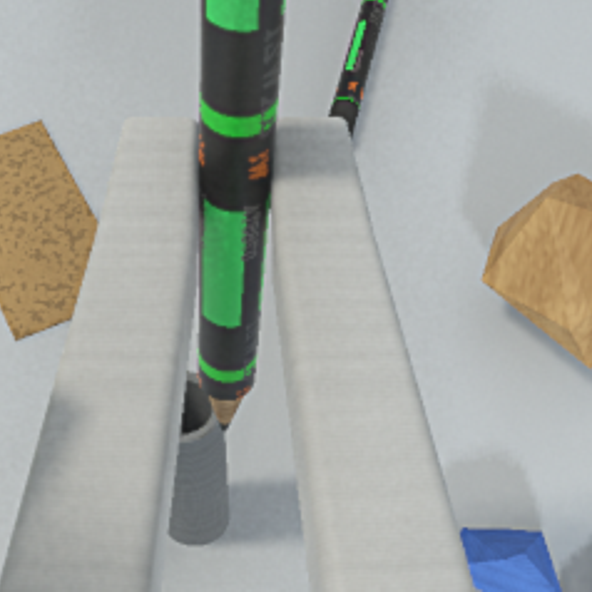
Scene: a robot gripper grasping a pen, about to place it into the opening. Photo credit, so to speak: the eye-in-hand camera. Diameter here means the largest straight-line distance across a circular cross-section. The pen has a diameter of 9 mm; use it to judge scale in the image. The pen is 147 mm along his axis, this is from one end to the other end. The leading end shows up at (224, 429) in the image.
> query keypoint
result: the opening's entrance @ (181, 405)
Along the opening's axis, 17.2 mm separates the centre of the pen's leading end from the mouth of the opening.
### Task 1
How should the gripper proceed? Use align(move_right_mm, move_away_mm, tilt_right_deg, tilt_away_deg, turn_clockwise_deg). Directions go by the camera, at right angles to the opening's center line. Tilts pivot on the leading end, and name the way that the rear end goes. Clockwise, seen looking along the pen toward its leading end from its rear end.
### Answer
align(-7.4, 15.1, -3, 0, 0)
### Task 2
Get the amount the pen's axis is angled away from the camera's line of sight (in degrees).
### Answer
27.6
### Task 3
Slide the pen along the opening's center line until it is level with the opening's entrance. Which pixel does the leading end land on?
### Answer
(226, 470)
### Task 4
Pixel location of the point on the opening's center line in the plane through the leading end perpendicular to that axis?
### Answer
(175, 360)
